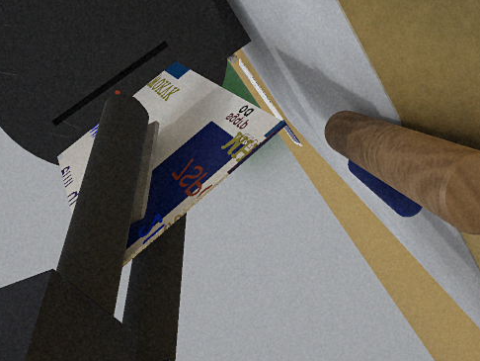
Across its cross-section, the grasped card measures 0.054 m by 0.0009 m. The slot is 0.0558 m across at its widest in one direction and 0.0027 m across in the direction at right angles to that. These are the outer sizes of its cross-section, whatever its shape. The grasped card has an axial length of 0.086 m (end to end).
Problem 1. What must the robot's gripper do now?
Swing the grasped card's tail end 6 degrees left and 12 degrees away from the camera, pivoting on its tip. Shift the grasped card 1.6 mm away from the camera. Then slide it straight in.
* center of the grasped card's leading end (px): (118,108)
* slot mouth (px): (110,84)
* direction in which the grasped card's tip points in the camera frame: [-0.37, -0.21, 0.90]
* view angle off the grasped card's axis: 18 degrees
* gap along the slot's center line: 24.6 mm
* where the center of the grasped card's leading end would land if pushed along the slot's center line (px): (109,80)
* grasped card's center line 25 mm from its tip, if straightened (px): (129,144)
